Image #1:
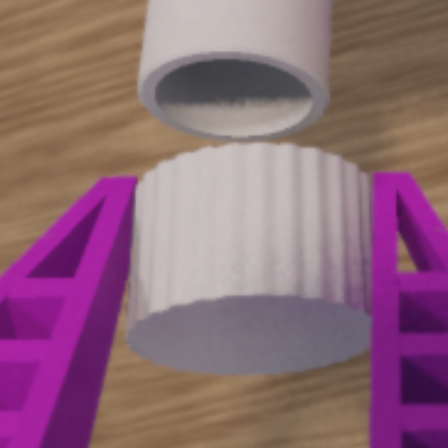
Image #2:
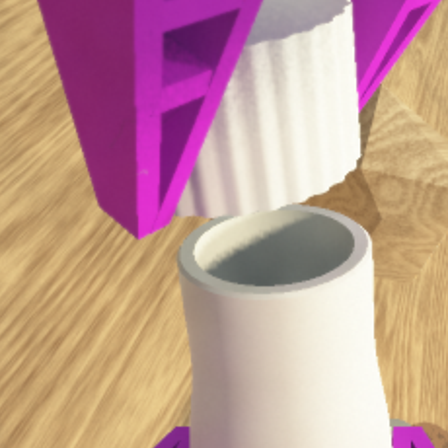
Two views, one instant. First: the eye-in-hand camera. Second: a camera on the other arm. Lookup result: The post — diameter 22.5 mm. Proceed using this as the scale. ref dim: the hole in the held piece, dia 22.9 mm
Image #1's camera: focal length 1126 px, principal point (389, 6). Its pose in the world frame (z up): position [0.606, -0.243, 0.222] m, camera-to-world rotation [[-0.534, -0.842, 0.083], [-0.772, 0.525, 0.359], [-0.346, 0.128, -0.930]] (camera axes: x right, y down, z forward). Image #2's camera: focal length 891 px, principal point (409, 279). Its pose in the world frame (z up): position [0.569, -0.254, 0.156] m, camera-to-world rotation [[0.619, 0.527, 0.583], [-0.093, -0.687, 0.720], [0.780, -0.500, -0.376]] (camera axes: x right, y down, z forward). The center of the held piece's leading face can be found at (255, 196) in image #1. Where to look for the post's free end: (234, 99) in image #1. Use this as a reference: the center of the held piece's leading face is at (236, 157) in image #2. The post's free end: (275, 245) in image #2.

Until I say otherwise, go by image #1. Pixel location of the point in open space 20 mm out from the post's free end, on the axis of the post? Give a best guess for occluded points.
(221, 262)

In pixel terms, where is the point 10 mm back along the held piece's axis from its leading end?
(255, 282)

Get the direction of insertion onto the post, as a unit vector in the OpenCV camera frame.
[-0.01, -0.83, 0.56]

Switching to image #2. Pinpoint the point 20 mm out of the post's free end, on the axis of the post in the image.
(260, 76)

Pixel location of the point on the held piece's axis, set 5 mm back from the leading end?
(230, 113)

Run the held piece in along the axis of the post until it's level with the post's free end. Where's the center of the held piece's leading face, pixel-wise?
(246, 252)

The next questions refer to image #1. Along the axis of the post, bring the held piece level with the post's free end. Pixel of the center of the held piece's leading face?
(261, 106)

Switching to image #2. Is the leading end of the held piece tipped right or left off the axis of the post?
Right

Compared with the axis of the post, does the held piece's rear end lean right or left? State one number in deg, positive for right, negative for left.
-2.1

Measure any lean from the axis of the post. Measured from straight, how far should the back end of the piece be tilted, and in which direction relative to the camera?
1.9°, away from the camera

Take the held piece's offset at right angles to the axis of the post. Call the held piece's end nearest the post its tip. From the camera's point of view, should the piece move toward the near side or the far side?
Toward the far side.

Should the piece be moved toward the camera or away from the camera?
away from the camera
